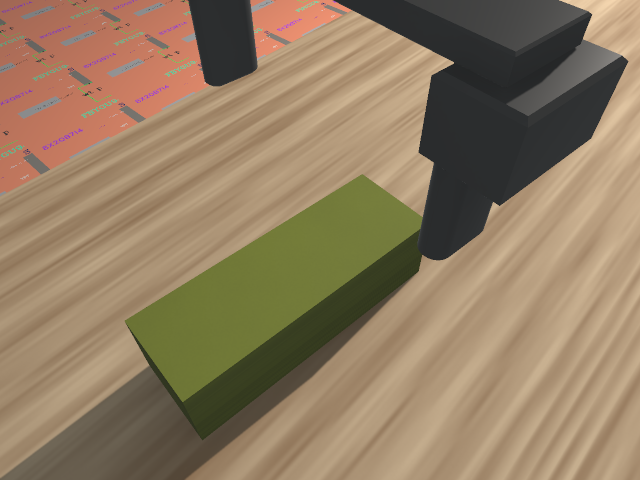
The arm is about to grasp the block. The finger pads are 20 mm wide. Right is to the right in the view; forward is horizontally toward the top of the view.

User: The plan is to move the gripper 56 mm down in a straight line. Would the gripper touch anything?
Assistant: No
